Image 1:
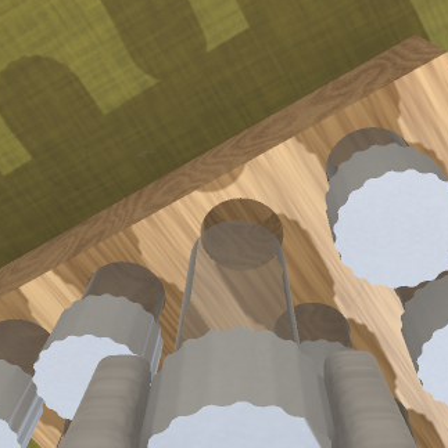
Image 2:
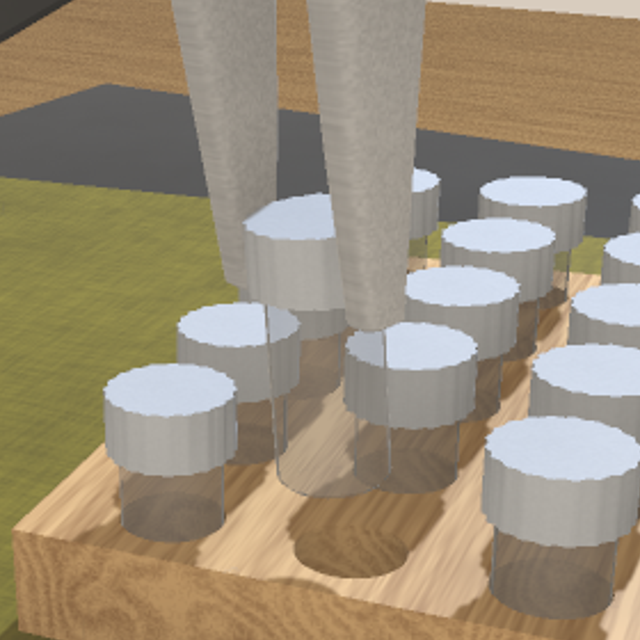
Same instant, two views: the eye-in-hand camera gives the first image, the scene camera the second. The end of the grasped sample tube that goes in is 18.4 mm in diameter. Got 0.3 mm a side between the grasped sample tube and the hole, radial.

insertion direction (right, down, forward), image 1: [0.02, -0.31, 0.95]
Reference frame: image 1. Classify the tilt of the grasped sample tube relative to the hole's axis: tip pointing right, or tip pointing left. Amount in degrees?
left, 2 degrees
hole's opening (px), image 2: (350, 550)
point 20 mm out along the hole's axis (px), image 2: (353, 444)
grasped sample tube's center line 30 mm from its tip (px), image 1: (237, 380)
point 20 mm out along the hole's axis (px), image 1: (238, 293)
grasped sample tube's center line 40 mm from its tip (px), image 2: (320, 245)
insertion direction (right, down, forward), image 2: [0.08, 0.90, 0.42]
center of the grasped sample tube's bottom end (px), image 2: (333, 475)
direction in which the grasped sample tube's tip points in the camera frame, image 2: [0.15, 0.90, 0.40]
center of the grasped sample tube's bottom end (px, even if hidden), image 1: (237, 260)
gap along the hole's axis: 15.8 mm
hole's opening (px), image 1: (241, 235)
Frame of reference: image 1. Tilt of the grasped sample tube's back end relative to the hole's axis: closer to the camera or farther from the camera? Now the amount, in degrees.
closer, 3 degrees
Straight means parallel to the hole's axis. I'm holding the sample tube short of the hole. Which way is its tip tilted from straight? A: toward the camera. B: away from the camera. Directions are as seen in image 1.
B
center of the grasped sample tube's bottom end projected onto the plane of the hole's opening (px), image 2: (331, 558)
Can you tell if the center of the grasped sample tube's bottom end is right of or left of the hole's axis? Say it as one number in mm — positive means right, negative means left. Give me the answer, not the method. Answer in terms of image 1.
-0.6
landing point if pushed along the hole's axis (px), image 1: (240, 218)
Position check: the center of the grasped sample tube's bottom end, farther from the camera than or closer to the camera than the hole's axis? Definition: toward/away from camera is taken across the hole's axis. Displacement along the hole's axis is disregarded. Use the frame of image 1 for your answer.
closer
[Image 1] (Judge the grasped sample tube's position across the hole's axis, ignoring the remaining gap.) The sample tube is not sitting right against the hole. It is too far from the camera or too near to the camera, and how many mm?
Too near to the camera, by 4.3 mm.
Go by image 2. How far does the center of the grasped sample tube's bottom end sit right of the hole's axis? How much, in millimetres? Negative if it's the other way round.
-3.0
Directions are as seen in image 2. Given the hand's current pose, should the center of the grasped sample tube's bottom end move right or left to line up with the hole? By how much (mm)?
right, 3.0 mm
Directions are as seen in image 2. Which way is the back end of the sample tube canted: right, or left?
It's canted left.
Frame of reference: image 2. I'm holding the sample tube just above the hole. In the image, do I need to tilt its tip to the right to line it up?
No
